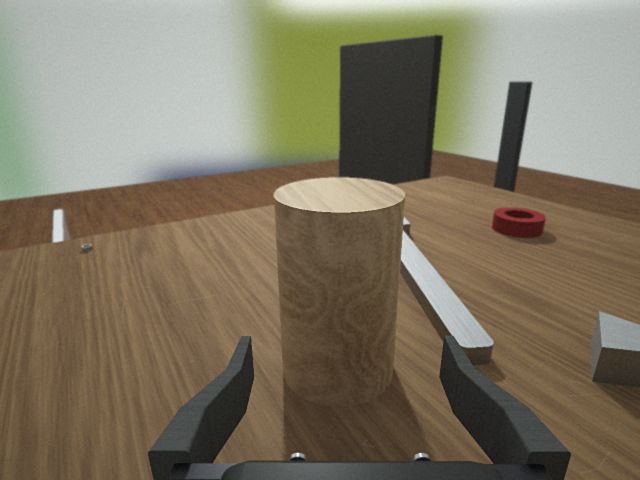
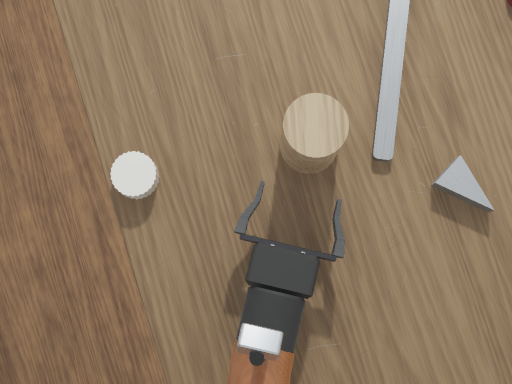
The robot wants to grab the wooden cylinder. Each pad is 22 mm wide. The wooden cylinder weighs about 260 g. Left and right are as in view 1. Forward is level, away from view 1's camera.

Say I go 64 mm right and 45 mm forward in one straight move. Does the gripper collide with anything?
Yes
